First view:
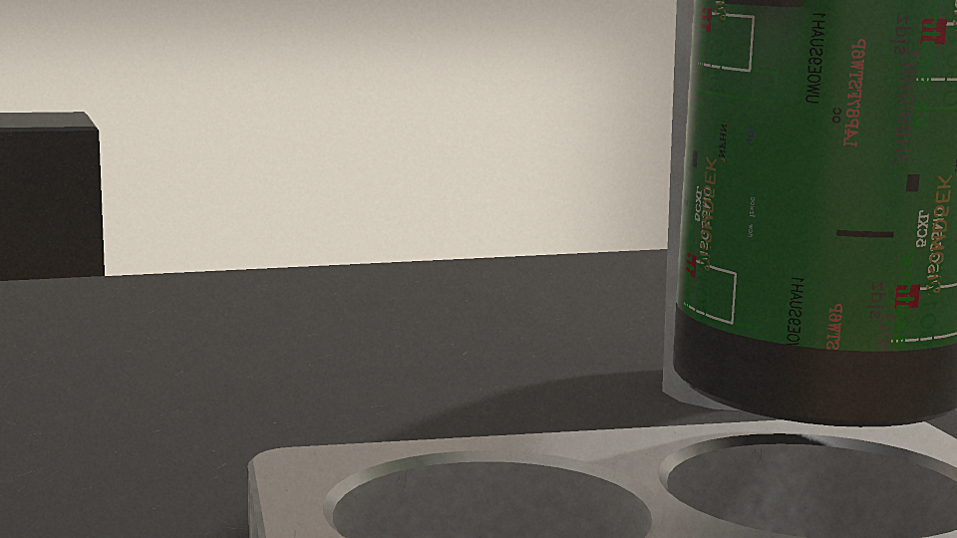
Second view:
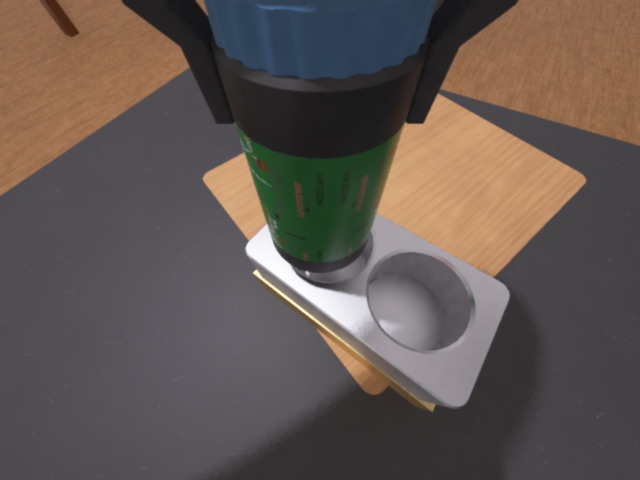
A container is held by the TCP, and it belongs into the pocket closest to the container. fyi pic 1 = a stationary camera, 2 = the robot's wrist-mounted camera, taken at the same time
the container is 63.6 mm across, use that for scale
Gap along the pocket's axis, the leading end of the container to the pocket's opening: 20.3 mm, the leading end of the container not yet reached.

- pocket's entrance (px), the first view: (819, 481)
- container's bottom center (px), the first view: (818, 381)
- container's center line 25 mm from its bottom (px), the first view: (827, 270)
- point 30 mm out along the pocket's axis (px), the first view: (827, 346)
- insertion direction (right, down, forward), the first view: [-0.01, 0.98, 0.18]
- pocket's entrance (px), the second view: (329, 238)
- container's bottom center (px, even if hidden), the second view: (319, 229)
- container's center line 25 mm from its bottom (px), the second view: (319, 205)
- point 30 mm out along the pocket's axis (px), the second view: (329, 215)
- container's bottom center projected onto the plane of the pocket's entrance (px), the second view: (320, 244)
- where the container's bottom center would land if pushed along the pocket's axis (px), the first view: (813, 469)
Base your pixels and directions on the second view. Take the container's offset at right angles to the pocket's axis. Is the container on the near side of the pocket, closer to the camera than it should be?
Yes
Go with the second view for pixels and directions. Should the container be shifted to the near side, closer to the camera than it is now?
No
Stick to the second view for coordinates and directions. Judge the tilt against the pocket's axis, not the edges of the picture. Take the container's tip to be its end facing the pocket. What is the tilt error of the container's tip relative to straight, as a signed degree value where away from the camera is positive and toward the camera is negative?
-2°
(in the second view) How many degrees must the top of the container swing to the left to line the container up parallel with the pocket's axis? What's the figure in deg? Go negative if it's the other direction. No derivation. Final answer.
1
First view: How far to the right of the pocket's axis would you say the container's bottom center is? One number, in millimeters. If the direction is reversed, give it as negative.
-1.4
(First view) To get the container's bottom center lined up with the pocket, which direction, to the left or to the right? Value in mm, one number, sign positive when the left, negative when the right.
-1.4
